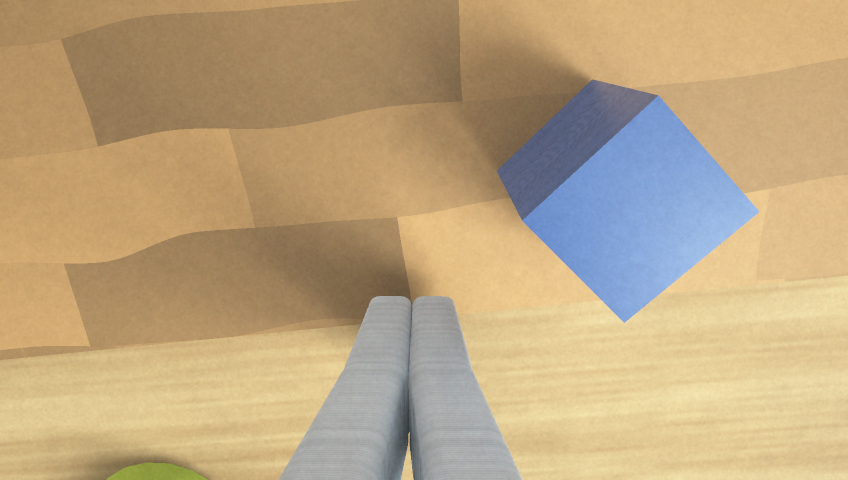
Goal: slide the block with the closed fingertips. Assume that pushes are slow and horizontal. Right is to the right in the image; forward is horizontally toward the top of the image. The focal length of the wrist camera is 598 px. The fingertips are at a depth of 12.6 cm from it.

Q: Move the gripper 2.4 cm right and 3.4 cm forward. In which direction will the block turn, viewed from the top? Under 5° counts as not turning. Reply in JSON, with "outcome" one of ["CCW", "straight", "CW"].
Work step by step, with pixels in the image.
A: The push goes from (412, 337) to (538, 179).
In the image, it goes mostly up.
The center of mass is at (606, 188). Projected to the push's height, it's at (591, 175).
The push's line passes left of the center of mass.
Pushing up, left of the center of mass, turns it clockwise.
Answer: {"outcome": "CW"}
